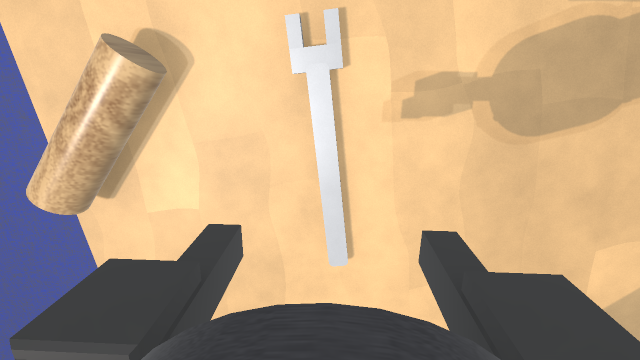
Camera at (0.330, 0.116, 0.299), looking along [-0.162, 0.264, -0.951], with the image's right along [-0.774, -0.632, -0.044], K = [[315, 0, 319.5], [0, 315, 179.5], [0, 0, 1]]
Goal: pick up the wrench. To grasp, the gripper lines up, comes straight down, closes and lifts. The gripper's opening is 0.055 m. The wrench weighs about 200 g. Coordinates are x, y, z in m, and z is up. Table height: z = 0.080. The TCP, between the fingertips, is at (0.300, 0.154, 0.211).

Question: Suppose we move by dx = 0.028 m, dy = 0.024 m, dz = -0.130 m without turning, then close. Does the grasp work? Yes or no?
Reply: No

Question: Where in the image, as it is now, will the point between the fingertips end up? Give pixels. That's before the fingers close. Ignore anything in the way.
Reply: (280, 150)

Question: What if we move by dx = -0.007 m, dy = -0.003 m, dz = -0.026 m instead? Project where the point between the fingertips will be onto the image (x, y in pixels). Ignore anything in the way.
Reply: (349, 212)

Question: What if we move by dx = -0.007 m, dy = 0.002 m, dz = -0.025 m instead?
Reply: (341, 224)

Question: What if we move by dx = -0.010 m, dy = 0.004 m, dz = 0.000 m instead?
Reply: (346, 268)

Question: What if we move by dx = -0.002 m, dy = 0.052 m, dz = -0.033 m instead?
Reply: (261, 284)

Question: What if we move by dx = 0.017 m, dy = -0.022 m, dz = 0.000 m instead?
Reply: (332, 154)

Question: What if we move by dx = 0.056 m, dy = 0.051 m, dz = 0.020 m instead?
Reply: (43, 286)

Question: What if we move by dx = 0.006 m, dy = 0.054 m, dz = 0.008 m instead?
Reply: (211, 353)

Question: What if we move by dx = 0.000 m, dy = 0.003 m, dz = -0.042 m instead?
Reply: (327, 198)
